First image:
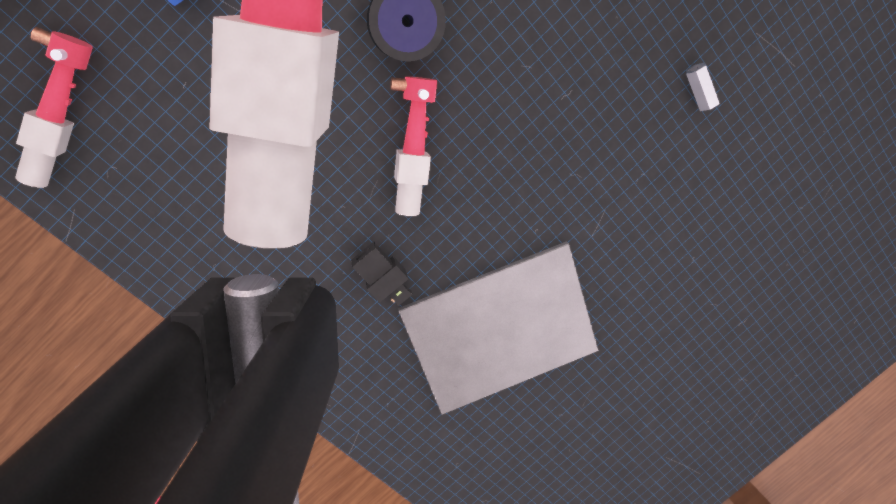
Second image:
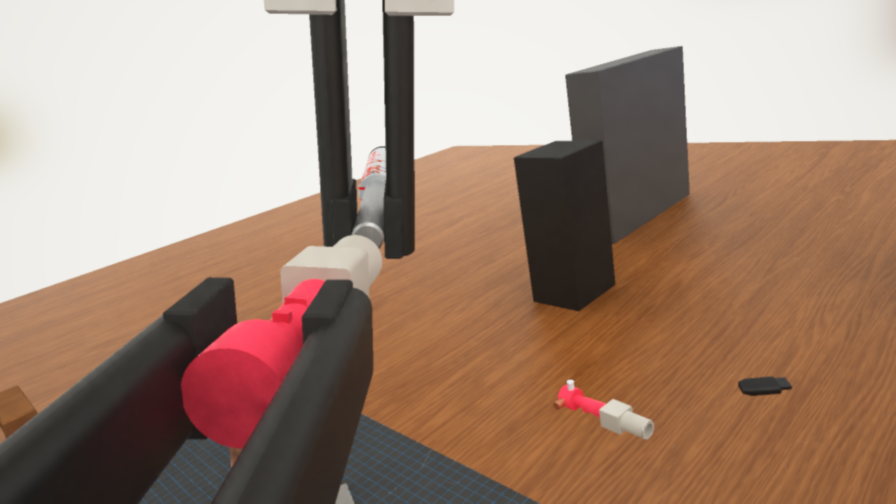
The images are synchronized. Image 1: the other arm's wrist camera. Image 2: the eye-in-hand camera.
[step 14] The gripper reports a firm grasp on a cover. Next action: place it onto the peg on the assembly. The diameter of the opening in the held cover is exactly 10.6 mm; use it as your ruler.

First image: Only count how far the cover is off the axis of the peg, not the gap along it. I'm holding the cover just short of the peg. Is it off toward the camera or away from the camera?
It's off away from the camera.
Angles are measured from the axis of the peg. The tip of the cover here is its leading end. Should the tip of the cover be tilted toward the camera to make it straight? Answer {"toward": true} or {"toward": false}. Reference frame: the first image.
{"toward": true}
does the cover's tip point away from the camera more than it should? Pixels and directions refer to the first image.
yes
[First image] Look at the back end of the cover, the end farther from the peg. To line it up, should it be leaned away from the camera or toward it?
Away
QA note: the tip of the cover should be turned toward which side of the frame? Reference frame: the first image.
Right
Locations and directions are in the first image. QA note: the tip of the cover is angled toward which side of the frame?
Left
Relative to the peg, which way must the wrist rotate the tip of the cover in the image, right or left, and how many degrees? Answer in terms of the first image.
Right, 9 degrees
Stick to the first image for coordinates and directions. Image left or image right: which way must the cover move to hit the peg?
Image left
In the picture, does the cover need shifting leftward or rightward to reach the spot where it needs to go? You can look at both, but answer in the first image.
It needs shifting leftward.
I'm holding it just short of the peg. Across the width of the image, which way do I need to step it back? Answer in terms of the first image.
To the left.
